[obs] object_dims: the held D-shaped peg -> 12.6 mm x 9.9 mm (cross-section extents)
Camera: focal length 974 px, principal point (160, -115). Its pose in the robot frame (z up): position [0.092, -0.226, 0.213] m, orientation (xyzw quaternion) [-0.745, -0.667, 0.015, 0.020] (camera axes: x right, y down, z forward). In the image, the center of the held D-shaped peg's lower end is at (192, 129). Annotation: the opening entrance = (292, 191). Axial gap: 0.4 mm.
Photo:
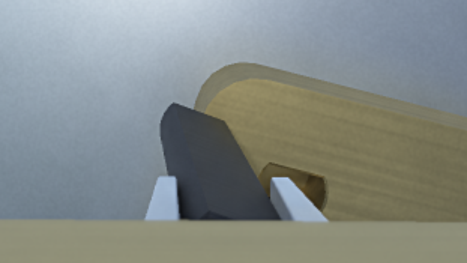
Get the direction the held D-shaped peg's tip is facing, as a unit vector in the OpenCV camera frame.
[-0.04, 0.06, 1.00]

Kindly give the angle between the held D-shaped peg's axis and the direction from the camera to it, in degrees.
12

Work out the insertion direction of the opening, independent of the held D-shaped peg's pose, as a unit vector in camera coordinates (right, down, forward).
[0.00, 0.05, 1.00]

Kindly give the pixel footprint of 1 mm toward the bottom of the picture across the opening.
5.3

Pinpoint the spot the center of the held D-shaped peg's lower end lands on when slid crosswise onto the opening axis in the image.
(292, 191)

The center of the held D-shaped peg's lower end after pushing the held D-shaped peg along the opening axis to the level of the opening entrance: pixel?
(192, 128)

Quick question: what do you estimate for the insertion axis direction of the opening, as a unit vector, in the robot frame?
[0.00, 0.00, -1.00]

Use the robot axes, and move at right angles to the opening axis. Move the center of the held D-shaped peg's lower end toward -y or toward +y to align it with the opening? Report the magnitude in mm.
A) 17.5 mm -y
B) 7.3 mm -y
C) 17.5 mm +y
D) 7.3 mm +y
C

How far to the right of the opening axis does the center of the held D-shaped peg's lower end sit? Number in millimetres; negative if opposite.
-18.9

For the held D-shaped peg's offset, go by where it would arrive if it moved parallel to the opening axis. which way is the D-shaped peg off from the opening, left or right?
left

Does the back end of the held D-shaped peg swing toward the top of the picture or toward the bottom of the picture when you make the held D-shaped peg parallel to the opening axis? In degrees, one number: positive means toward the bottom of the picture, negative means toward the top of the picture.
0

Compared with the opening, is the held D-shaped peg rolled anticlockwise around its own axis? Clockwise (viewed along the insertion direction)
No

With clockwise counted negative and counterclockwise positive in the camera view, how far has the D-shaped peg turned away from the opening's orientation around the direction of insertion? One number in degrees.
-6°

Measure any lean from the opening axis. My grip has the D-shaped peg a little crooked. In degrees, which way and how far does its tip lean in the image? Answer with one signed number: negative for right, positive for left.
2°

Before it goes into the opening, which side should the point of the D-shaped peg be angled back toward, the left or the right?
It should be angled back toward the right.

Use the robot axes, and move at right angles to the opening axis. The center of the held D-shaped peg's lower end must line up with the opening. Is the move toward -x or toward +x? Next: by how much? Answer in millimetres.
13.8 mm +x

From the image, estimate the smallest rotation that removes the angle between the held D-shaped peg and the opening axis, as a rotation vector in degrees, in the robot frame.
[2, 0, 0]

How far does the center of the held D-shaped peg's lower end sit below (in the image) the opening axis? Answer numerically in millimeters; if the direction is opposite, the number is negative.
-11.7

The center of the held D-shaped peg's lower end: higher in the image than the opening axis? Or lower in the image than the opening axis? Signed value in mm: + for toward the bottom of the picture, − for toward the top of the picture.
-11.7

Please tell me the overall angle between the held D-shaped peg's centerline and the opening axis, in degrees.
2

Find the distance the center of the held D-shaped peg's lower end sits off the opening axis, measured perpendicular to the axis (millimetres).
22.3
